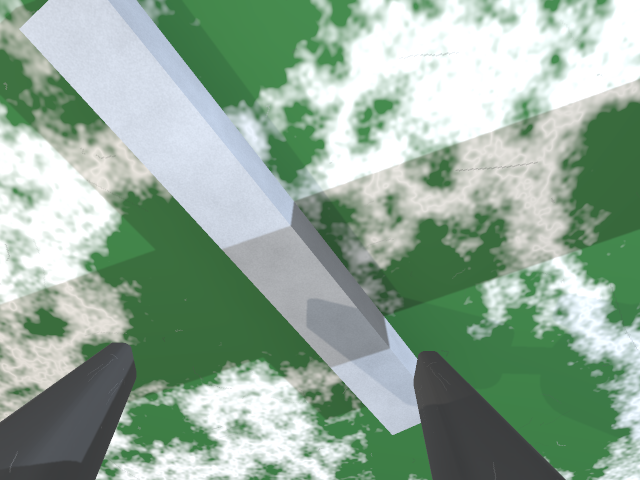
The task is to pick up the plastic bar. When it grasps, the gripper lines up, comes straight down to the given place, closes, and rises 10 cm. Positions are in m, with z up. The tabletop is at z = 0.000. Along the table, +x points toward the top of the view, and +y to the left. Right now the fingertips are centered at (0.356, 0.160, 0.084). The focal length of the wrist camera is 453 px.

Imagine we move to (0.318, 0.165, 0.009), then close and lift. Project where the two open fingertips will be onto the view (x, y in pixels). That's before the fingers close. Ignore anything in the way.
(192, 309) and (371, 314)

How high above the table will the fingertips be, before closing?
0.009 m

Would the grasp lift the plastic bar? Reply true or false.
false

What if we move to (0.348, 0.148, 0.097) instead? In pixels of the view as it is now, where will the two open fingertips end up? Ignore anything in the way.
(166, 407) and (461, 414)

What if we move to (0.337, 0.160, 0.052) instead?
(172, 336) and (395, 343)

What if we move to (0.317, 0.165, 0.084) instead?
(143, 440) and (392, 446)

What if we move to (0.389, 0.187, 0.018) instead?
(110, 185) and (329, 192)

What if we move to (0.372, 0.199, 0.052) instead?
(48, 263) and (297, 271)

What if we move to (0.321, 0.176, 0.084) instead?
(109, 433) and (362, 439)

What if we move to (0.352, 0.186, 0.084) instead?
(55, 370) and (334, 377)

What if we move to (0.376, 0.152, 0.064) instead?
(168, 272) and (435, 280)
